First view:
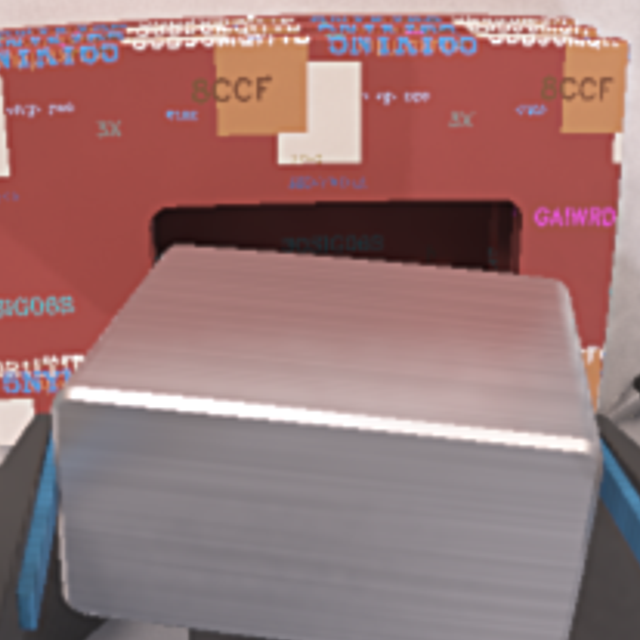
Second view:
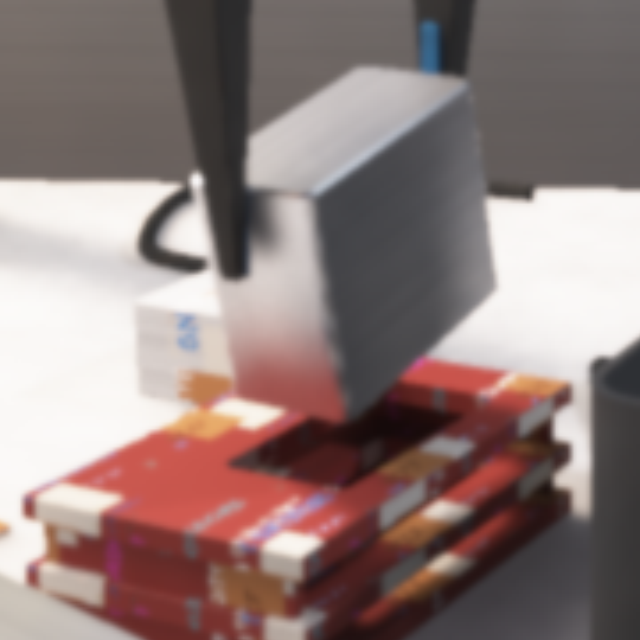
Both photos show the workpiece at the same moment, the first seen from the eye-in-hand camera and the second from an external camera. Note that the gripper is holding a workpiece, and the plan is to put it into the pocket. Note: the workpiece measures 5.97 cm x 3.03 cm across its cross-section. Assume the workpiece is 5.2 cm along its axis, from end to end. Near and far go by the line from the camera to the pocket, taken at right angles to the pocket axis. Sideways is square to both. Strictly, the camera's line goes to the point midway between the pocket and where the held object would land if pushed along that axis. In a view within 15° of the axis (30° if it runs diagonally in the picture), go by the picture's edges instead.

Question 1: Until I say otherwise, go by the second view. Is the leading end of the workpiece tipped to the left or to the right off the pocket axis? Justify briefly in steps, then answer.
Leading end at [373, 343]
50 mm back along its center line: [337, 133]
If it were straight, that would be at [367, 117]
The difference has a component of 30.9 px to the left
At about 4.85 px/mm, that's 30.9 / 4.85 = 6.4 mm
Its rear end leans asin(6.4 / 50) = 7° that way, so its leading end points to the right
So: Right

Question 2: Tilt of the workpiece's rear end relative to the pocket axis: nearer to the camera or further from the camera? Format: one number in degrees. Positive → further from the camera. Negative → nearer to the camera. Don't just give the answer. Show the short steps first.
If it were straight, the workpiece would be seen about 72° from end-on
It's seen about 61° from end-on
Its rear end leans 72 - 61 = 11° nearer to the camera, so its leading end points further from the camera
So: -11

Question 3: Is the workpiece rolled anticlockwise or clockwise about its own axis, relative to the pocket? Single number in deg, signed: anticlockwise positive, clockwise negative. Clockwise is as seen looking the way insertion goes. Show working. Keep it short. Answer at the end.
Across its leading end, its midline runs from [319, 332] to [427, 353]
Matched to the pocket, that would run from [318, 334] to [429, 352]
So it's rolled about 2° clockwise
So: -2

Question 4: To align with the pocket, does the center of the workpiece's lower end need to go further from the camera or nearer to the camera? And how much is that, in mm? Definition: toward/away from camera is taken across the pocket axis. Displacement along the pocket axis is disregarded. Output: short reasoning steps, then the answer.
The second view: leading end at [373, 343], pocket at [364, 429]
The first view: leading end at [358, 354], pocket at [338, 293]
Let g be the gap along the axis, d the offset away from the second view's camera, and s the offset to the right in the second view
s ≈ 2.4 mm
In the second view it looks 18.3 mm out along the axis: 0.94 g + 0.35 d = 18.3
In the first view it looks -0.2 mm across the axis (right is positive): 0.96 d + 0.27 s = -0.2
Solving: g = 19.8 mm, d = -0.9 mm
So: Further, 0.9 mm
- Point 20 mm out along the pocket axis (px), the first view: [355, 339]
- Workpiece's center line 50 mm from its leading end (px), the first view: [316, 531]
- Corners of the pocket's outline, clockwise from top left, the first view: [147, 207], [523, 199], [511, 374], [158, 386]
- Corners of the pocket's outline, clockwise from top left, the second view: [218, 465], [381, 377], [496, 397], [344, 491]
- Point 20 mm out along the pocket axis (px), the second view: [362, 342]
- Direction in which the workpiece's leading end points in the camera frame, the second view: [0.09, 0.92, 0.38]
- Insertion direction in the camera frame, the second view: [-0.01, 0.98, 0.18]
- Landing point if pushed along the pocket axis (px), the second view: [375, 430]
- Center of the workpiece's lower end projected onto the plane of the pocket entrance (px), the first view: [342, 307]

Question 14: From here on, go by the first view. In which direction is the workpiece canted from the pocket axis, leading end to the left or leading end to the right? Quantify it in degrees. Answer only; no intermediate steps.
Right, 12°

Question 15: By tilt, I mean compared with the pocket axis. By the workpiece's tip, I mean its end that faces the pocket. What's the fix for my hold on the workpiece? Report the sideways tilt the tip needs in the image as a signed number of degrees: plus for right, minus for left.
-12°

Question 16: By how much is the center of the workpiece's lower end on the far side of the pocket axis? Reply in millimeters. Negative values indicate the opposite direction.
2.5

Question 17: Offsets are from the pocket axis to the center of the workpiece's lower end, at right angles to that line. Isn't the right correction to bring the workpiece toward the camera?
Yes
